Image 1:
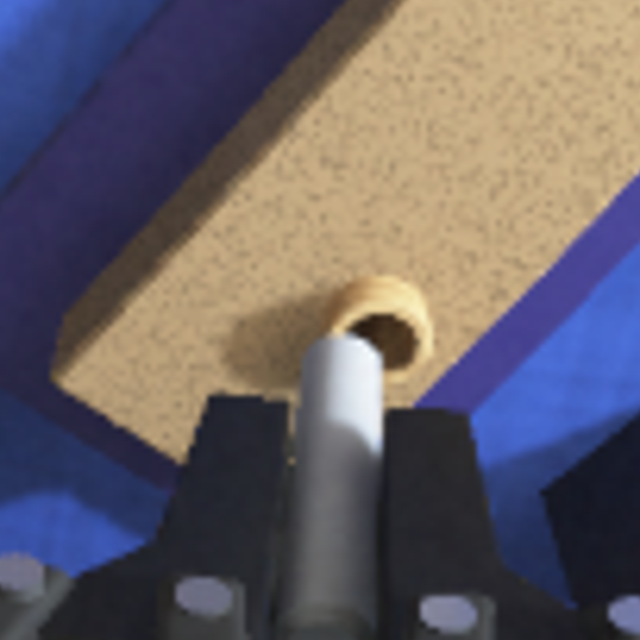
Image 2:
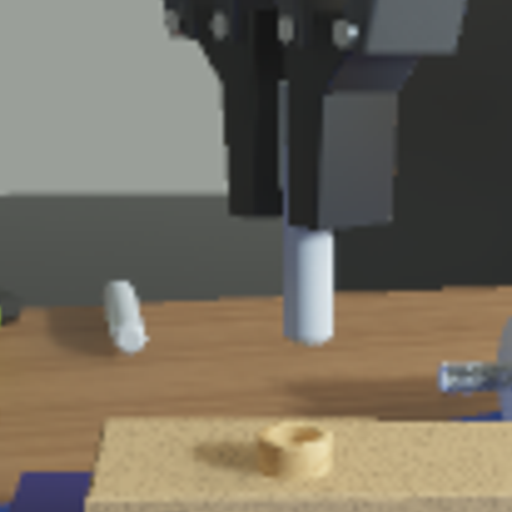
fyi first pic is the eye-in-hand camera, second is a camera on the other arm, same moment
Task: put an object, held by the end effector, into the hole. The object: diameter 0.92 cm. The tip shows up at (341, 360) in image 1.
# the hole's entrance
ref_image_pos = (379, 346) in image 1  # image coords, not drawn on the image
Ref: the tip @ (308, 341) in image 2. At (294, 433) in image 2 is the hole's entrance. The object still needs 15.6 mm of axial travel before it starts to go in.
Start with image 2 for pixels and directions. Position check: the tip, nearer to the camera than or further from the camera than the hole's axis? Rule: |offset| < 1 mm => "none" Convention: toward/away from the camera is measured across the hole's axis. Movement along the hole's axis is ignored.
Further

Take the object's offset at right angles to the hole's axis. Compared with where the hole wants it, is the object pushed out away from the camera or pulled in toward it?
Pushed out

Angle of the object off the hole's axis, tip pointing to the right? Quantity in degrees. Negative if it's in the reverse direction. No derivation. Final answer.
+3

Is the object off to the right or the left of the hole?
It's off to the right.

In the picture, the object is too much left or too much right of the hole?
Too much right
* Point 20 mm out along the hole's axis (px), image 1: (391, 433)
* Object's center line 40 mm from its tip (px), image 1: (327, 575)
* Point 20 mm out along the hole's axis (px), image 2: (298, 333)
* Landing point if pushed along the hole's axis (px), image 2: (305, 417)
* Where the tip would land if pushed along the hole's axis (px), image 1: (335, 295)

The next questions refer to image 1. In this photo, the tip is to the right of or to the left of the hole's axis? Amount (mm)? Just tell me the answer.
Left, 4.8 mm

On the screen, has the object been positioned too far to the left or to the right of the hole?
It has been positioned too far to the left.
